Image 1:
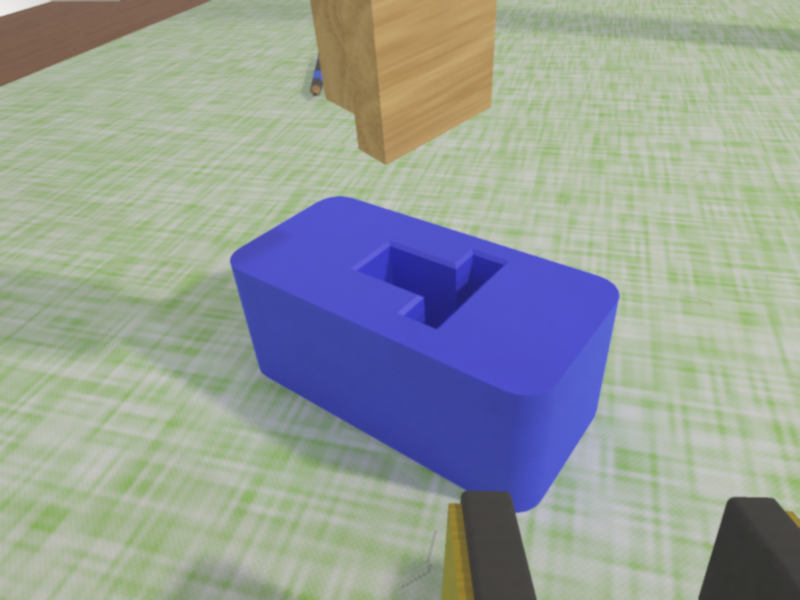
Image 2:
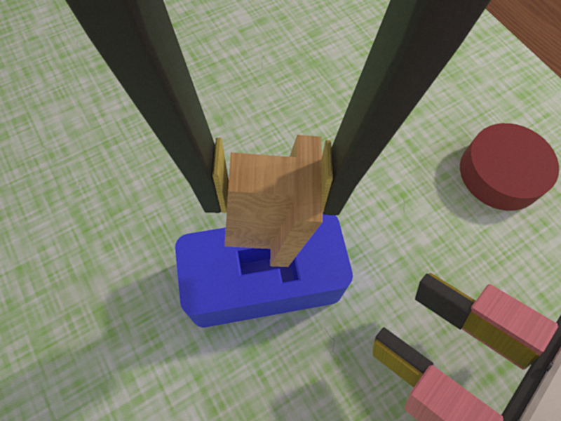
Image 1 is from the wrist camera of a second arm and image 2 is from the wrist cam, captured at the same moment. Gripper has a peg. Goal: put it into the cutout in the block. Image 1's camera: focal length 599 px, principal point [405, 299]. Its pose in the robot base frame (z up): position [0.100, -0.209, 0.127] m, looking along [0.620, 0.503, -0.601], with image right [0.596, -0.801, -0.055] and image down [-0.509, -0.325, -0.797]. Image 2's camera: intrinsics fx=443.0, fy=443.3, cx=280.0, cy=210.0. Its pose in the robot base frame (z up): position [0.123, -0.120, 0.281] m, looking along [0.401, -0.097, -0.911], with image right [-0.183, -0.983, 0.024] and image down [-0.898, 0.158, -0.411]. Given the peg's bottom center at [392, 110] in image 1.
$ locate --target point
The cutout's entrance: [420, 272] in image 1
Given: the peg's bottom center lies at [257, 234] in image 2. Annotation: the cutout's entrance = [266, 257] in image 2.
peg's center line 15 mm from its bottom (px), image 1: [387, 40]
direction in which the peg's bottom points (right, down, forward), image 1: [0.05, 0.70, 0.71]
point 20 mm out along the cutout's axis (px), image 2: [266, 245]
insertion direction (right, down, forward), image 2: [-0.02, 0.41, 0.91]
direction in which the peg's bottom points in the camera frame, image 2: [-0.13, 0.31, 0.94]
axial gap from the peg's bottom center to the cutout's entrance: 42.0 mm
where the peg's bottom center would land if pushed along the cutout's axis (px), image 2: [258, 261]
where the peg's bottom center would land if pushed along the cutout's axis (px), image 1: [403, 269]
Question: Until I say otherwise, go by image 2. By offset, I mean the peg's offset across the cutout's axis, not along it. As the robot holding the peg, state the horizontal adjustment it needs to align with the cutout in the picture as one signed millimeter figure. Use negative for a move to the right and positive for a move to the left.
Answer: -4.4 mm
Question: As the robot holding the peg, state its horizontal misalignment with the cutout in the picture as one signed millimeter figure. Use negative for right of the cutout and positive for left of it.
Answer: +4.4 mm
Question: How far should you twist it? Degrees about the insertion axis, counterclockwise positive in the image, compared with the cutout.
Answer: +11
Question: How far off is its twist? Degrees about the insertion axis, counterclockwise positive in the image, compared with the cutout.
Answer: -11
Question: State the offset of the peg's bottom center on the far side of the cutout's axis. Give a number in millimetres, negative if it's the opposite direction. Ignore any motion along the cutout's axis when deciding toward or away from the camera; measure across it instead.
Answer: -1.8
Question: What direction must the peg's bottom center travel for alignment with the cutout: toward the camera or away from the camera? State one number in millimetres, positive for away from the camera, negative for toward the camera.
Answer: 1.8
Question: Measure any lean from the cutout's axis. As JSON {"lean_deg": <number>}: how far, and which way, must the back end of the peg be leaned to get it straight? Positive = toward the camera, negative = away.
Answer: {"lean_deg": -6}
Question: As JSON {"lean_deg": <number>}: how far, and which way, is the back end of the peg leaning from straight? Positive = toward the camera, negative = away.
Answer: {"lean_deg": 6}
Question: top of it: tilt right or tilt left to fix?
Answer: left
